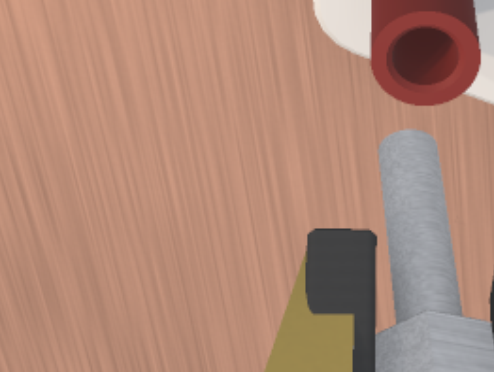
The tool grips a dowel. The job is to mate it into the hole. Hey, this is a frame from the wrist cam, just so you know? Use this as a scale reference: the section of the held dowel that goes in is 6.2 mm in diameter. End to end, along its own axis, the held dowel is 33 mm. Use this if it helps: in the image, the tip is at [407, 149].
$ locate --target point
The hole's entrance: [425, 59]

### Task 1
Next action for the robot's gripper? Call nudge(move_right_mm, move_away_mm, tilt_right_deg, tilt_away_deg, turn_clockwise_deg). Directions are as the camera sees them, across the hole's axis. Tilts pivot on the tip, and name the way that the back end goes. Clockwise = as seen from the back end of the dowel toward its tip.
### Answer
nudge(2.4, -1.7, -4, -14, 0)
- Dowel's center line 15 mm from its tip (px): [422, 267]
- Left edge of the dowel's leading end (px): [378, 152]
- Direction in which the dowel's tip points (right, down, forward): [-0.06, -0.69, 0.72]
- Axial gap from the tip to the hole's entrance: 0.015 m
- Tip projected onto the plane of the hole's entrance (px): [405, 73]
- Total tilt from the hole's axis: 14°
